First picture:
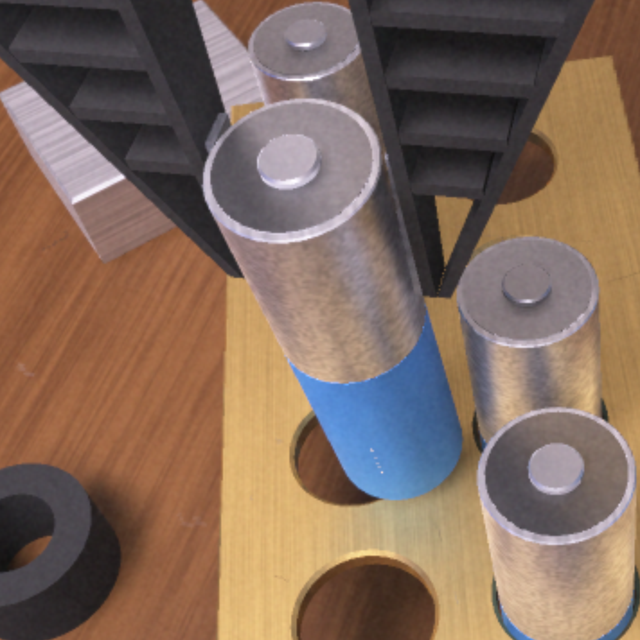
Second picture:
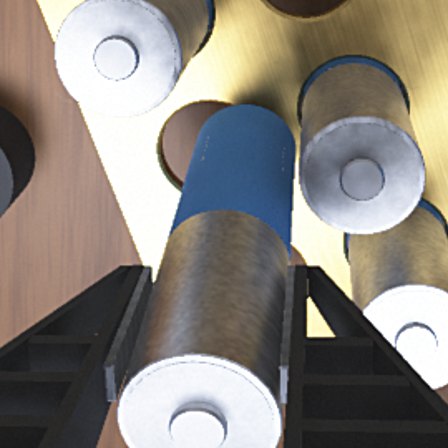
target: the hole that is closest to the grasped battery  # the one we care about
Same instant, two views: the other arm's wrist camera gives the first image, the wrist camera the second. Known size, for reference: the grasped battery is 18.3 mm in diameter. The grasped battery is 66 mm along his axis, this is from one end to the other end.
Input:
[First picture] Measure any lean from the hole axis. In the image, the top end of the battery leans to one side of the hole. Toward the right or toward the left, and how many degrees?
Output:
Toward the left, 3°
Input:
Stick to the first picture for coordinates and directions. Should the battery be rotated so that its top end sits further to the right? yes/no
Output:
yes
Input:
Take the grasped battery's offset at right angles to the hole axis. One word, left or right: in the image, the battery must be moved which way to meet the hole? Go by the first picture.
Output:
left
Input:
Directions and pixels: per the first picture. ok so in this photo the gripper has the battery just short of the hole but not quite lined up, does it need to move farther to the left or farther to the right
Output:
farther to the left
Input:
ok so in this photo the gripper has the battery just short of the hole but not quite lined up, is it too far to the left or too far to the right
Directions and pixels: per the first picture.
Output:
too far to the right
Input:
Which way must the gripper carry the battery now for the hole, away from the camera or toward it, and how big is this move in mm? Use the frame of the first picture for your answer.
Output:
Away from the camera, 2.5 mm.
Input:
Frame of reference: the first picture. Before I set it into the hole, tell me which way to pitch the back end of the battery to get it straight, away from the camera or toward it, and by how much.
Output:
Away from the camera by 6°
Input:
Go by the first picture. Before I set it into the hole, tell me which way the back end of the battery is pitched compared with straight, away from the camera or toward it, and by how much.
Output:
Toward the camera by 6°
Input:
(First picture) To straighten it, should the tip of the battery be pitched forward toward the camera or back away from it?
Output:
The tip should be pitched forward toward the camera.
